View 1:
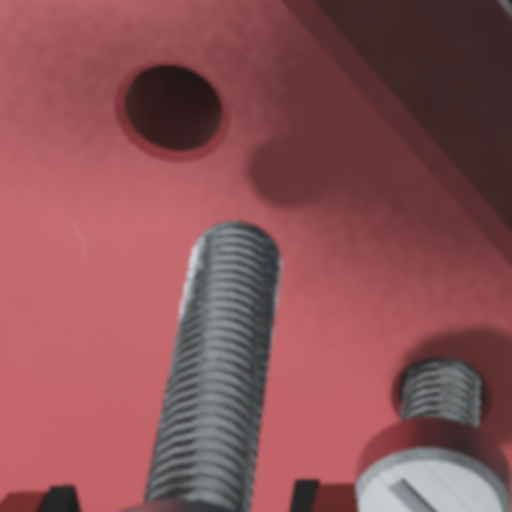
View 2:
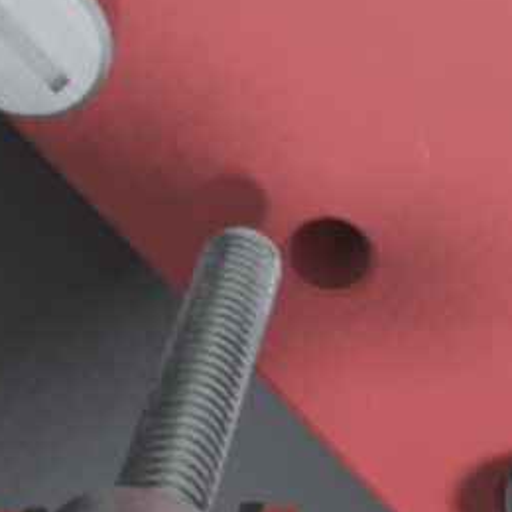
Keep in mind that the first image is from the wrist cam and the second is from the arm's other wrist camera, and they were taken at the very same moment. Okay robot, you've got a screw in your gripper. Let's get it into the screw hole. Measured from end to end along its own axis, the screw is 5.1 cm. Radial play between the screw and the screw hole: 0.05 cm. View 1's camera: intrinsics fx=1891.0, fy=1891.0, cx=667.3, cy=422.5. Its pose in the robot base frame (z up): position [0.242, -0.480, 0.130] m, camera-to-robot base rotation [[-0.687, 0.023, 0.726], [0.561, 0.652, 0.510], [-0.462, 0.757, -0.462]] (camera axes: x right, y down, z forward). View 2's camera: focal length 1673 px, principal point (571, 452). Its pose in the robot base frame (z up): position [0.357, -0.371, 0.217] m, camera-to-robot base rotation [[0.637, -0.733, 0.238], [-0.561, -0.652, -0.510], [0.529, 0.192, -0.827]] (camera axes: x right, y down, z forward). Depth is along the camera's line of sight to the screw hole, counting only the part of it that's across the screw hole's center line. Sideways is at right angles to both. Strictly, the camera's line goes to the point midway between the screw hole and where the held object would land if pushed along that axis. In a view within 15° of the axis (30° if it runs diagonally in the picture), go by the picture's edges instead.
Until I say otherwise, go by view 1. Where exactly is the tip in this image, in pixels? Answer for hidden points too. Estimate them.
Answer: (238, 256)
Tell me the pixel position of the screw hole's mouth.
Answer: (172, 112)
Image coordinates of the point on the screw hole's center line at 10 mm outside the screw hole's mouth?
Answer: (153, 164)
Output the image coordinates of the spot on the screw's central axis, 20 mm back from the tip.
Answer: (217, 382)
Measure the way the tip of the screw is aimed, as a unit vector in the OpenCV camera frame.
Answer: [-0.10, -0.57, 0.81]
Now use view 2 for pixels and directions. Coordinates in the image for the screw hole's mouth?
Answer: (329, 257)
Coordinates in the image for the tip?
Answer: (243, 260)
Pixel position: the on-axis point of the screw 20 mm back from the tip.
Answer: (204, 375)
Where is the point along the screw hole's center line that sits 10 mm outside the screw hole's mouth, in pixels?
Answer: (322, 306)
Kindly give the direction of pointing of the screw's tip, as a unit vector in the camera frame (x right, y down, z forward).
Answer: [0.02, -0.61, 0.79]
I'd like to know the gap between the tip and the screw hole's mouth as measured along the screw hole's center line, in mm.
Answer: 13.4
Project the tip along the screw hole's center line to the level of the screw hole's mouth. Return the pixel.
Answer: (257, 196)
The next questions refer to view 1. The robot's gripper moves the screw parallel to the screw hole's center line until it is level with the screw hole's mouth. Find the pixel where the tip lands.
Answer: (257, 183)
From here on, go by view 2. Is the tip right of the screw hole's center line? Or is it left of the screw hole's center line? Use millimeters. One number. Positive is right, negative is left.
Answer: -8.6
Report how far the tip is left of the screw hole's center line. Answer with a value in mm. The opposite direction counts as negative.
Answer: 8.6
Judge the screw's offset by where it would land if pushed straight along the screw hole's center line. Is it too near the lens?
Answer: Yes
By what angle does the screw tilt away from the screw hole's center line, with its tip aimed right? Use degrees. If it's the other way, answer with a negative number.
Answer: 3
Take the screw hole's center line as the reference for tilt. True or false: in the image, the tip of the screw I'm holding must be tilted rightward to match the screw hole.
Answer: False
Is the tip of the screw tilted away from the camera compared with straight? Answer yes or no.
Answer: no
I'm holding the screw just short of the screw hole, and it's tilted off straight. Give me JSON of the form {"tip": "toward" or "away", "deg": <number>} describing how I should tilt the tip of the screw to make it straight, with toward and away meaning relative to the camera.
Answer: {"tip": "away", "deg": 2}
